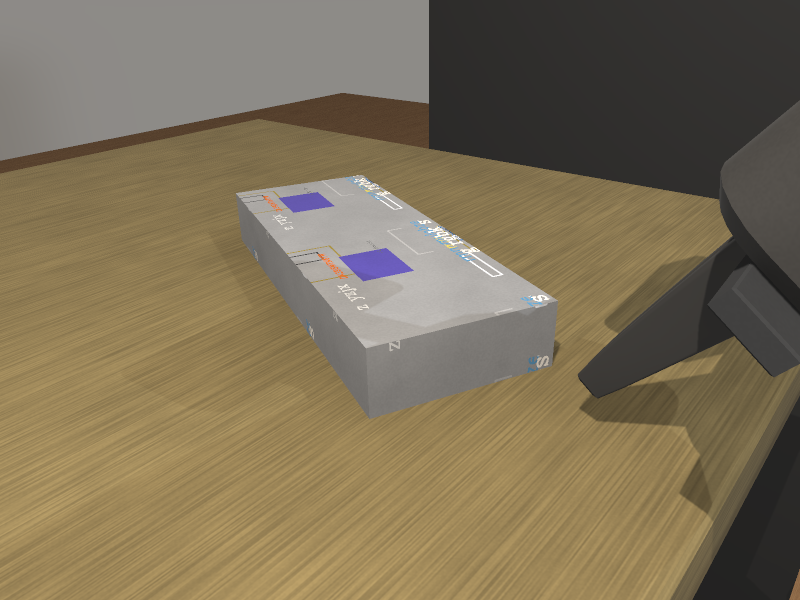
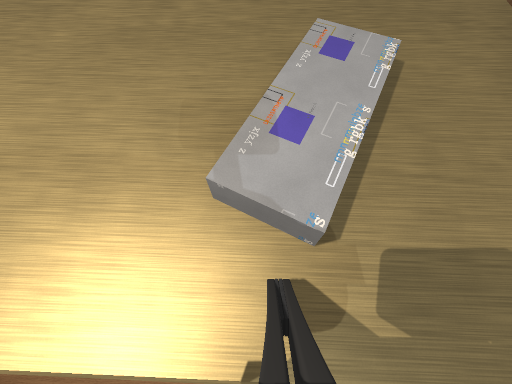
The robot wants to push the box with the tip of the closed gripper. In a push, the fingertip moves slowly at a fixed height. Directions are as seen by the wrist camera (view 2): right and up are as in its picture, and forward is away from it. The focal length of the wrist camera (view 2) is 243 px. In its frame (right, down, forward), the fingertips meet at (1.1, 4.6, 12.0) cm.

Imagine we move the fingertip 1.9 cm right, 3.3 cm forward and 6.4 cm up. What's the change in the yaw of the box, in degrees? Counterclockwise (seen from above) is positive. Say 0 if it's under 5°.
0

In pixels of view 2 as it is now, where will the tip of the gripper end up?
(303, 163)

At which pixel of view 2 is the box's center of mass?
(316, 111)

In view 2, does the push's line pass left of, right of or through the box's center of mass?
Through it

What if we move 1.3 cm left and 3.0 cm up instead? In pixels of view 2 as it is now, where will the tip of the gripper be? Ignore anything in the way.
(251, 226)

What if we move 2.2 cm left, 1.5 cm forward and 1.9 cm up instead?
(236, 242)
